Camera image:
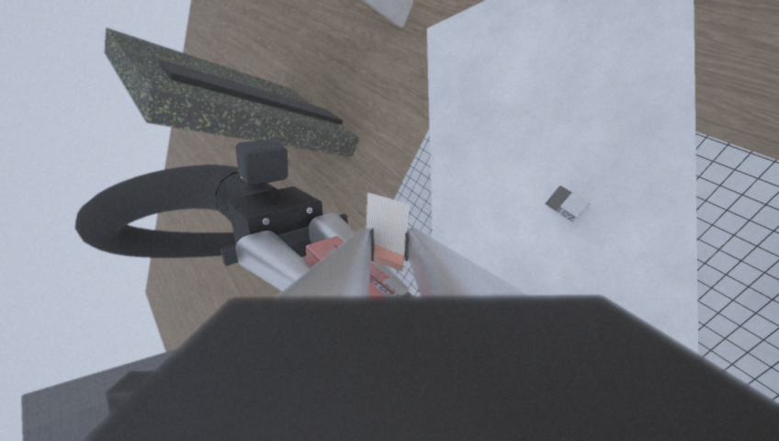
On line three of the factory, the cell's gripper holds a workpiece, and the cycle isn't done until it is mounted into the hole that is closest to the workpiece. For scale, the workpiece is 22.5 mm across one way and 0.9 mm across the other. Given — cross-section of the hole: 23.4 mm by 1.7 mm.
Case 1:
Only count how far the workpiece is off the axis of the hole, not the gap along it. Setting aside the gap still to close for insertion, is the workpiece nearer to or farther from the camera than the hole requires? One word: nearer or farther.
farther
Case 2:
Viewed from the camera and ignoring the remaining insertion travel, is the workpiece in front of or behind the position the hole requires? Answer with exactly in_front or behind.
behind
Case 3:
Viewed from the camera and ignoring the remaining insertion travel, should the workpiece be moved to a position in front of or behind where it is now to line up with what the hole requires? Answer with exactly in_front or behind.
in_front
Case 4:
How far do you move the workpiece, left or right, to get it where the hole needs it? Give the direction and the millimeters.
1 mm left
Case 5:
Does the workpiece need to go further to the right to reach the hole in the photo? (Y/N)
N
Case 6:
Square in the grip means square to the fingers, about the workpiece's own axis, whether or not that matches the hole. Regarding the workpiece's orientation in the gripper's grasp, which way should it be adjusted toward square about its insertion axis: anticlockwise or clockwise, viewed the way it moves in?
Anticlockwise
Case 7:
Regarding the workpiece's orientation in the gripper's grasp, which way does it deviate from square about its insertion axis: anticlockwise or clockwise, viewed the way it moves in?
Clockwise
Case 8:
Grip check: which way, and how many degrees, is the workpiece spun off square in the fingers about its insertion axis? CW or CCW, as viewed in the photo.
CW 31°
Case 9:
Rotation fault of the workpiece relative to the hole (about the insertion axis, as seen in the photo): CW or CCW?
CCW
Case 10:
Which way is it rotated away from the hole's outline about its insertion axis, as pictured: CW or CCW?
CCW
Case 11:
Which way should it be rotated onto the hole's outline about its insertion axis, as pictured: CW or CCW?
CW
